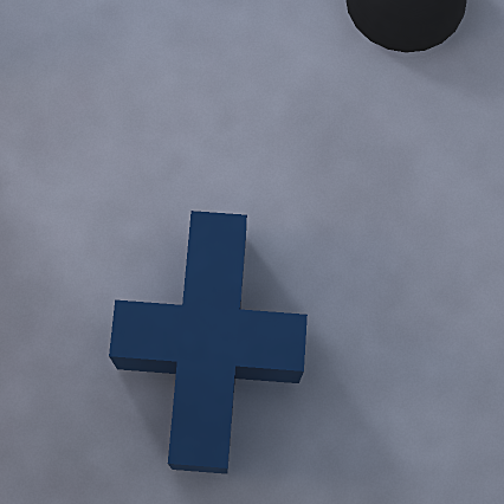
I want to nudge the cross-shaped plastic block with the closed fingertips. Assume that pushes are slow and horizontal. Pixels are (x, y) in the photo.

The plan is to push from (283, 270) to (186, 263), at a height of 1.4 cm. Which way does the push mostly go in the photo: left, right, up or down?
left

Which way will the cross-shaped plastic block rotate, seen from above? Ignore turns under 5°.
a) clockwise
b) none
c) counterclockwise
c
